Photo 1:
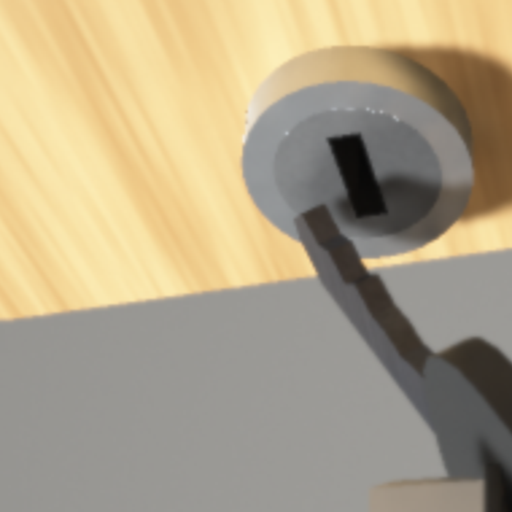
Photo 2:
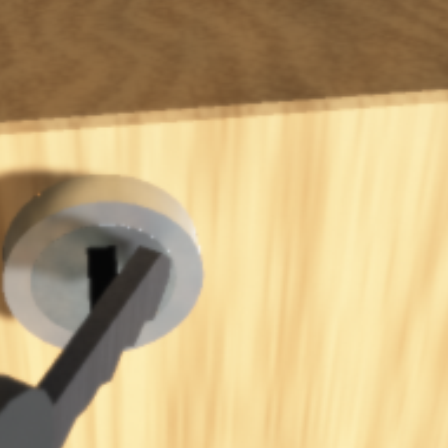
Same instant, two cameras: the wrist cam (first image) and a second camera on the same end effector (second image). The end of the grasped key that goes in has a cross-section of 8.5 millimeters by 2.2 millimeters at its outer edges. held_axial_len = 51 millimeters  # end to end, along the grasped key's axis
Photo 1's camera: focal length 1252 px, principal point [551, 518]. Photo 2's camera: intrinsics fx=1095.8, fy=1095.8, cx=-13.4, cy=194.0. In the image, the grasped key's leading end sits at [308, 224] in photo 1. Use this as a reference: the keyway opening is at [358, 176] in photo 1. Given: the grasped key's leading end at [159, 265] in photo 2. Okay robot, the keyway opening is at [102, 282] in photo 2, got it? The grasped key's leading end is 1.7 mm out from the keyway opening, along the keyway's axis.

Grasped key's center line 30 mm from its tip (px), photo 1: [479, 446]
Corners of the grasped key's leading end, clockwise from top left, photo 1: [293, 219], [316, 208], [322, 230], [300, 240]
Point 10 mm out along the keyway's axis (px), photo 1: [354, 259]
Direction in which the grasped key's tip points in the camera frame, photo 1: [-0.53, -0.69, 0.49]
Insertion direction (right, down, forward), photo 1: [-0.05, -0.84, 0.54]
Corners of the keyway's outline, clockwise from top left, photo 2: [86, 246], [116, 244], [118, 315], [89, 317]
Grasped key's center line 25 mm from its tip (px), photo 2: [37, 441]
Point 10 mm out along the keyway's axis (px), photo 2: [111, 352]
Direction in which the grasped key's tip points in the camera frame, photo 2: [0.50, -0.52, 0.69]
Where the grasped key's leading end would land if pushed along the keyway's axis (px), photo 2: [157, 254]
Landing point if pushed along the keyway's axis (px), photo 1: [309, 211]
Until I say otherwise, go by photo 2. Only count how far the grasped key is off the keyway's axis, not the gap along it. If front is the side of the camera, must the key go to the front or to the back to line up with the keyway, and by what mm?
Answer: To the back, 2.5 mm.
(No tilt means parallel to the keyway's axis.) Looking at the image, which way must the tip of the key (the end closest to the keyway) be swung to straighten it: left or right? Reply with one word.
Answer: left
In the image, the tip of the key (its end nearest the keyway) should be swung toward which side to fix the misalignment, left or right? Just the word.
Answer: left
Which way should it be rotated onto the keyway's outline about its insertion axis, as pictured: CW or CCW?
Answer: CCW
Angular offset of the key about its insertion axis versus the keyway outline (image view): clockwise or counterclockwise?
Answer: clockwise
